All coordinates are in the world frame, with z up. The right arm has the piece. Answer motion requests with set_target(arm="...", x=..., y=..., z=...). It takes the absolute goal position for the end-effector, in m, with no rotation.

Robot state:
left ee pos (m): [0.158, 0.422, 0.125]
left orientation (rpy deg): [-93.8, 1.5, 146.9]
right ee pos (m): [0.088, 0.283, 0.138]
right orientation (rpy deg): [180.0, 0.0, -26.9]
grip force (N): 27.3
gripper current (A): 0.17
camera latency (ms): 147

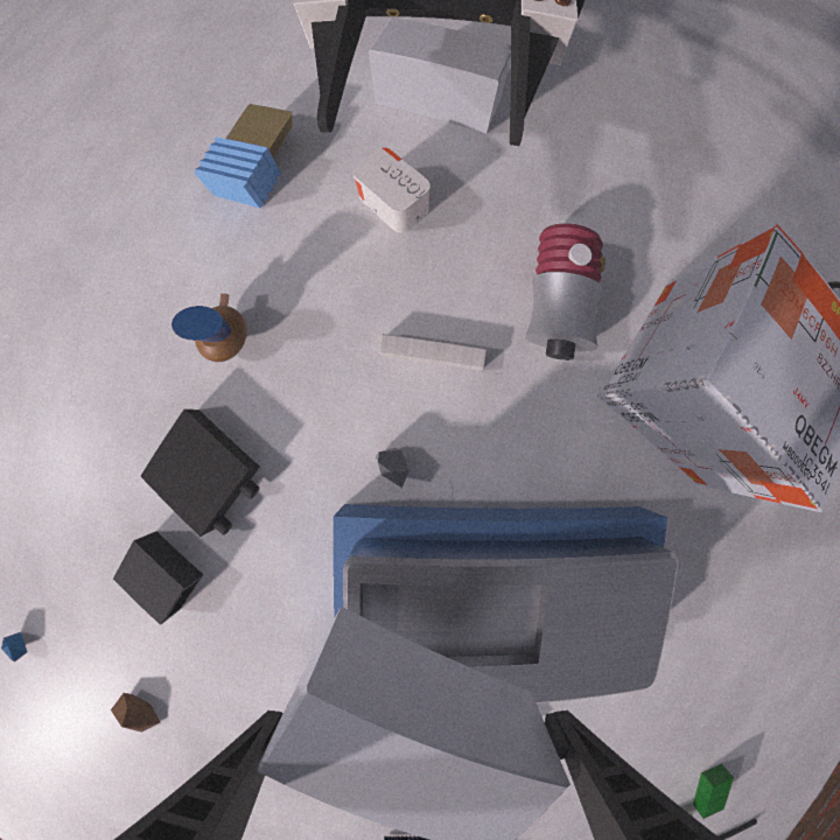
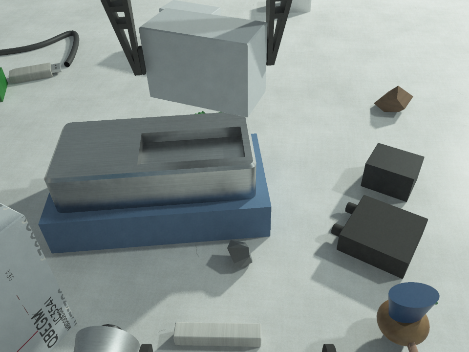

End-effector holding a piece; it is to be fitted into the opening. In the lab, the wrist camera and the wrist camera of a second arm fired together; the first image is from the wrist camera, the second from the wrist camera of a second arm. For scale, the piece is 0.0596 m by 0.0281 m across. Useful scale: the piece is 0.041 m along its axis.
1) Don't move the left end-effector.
set_target(arm="left", x=0.158, y=0.422, z=0.125)
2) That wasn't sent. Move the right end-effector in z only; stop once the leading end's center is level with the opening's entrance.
set_target(arm="right", x=0.088, y=0.283, z=0.108)
